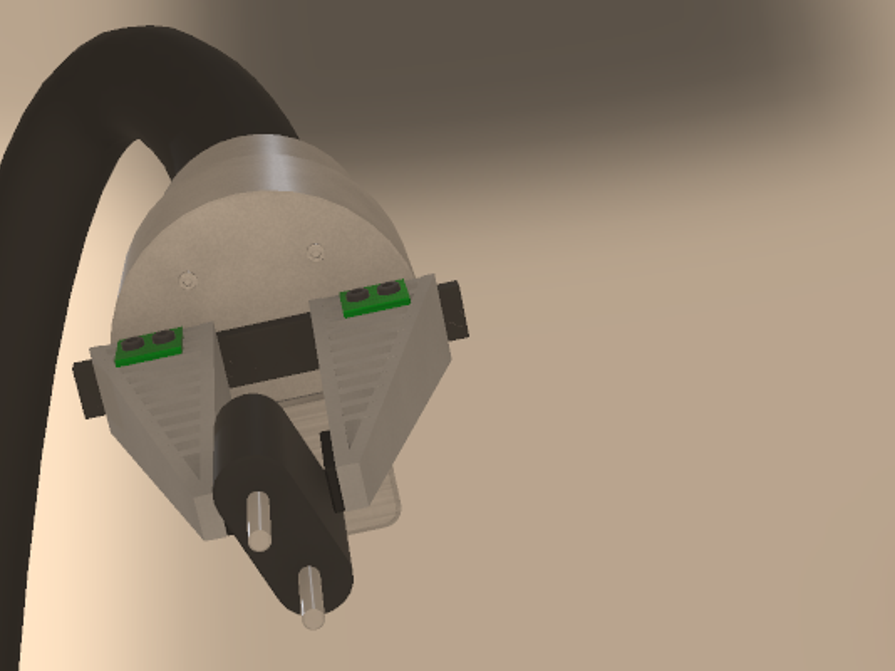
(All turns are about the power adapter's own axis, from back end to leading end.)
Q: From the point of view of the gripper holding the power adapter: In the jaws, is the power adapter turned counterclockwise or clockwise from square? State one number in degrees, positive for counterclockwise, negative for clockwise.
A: -19.7
